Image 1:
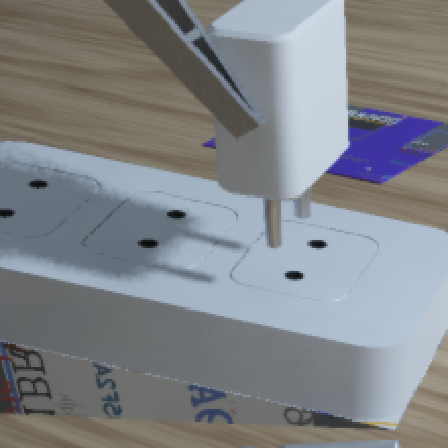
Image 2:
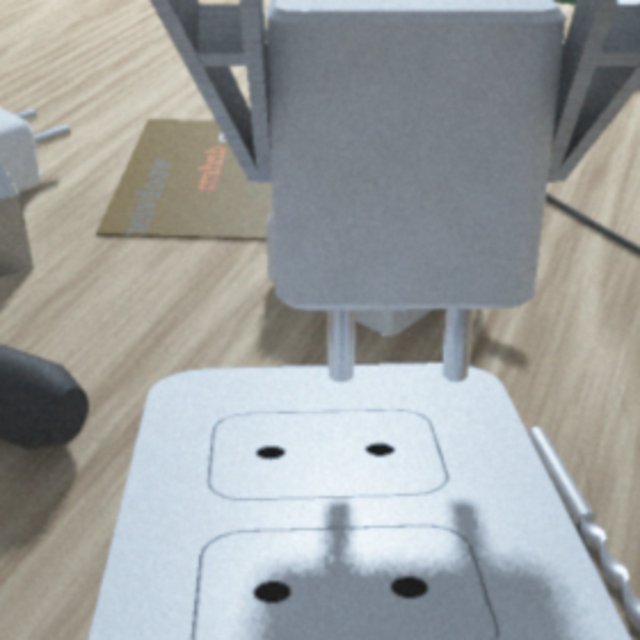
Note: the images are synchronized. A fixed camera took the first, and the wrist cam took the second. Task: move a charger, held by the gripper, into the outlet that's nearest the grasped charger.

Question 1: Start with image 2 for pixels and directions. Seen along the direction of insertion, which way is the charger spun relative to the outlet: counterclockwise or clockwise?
It's spun clockwise.

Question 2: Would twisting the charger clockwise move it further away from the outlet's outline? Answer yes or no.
Yes

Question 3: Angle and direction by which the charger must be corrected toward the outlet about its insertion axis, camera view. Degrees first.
3° counterclockwise

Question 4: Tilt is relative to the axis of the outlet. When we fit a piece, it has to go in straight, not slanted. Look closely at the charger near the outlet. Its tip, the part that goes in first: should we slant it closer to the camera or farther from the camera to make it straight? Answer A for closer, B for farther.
A

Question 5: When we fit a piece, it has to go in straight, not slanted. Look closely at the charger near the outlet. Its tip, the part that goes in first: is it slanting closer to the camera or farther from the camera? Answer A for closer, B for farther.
B

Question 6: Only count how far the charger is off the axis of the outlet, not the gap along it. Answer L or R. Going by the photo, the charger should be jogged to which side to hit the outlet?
L

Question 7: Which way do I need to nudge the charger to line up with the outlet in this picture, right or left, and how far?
Left, 12.2 mm
